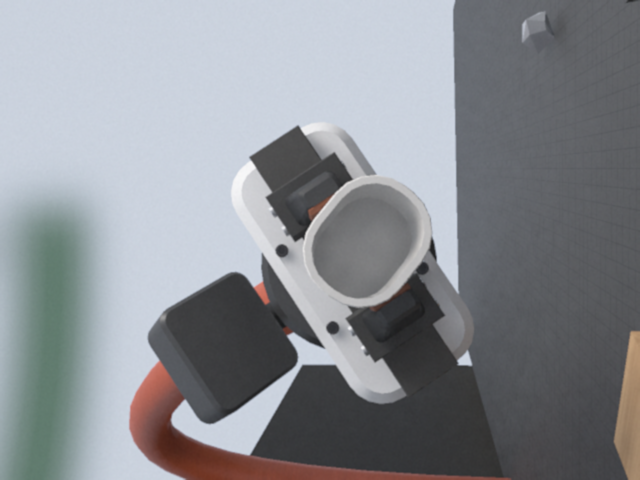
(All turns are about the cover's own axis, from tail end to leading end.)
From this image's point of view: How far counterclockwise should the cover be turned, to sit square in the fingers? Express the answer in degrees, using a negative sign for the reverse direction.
-17

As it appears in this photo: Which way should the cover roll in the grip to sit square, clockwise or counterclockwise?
Clockwise

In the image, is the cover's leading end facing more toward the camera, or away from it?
Toward
